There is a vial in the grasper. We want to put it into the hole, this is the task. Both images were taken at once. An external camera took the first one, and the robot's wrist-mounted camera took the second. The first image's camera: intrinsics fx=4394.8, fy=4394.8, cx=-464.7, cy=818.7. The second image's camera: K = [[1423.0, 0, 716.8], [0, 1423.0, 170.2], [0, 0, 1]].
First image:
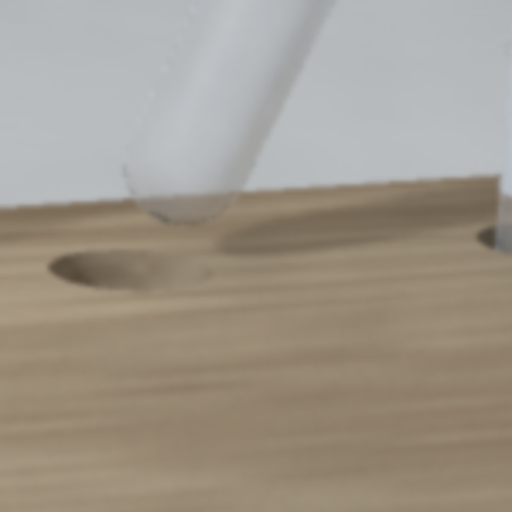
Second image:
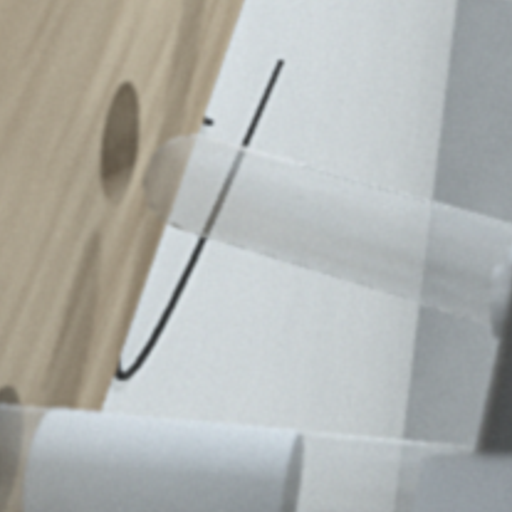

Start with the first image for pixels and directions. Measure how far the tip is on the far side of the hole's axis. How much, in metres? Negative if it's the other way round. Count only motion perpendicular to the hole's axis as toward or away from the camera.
0.0015

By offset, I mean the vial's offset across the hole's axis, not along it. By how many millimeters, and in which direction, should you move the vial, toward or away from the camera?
1.5 mm toward the camera

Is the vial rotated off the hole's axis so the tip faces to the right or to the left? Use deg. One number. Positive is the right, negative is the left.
-22

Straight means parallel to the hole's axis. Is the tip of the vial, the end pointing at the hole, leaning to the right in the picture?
No
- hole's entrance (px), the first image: (130, 270)
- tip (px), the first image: (159, 217)
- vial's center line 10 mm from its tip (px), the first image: (221, 90)
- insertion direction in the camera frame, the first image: [0.00, 0.93, 0.37]
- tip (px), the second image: (154, 171)
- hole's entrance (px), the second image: (120, 143)
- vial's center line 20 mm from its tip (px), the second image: (347, 228)
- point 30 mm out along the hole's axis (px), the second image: (452, 180)
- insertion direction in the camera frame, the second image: [-0.99, -0.11, -0.12]
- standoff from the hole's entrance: 0.0035 m
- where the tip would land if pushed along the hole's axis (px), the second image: (114, 166)
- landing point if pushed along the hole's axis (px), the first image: (156, 265)

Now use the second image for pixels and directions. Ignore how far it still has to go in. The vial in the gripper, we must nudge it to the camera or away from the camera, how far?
Away from the camera, 1.0 mm.

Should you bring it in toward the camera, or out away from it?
Out away from it
